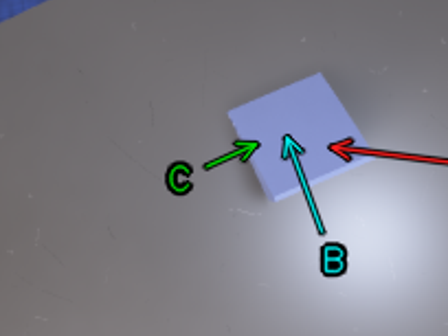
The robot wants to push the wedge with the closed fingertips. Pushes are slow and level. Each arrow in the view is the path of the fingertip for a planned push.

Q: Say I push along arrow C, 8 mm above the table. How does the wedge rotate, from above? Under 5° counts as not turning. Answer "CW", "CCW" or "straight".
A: CW

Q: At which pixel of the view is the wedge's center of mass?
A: [303, 146]

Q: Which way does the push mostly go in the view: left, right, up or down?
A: right

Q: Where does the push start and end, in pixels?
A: From [206, 166] to [255, 144]
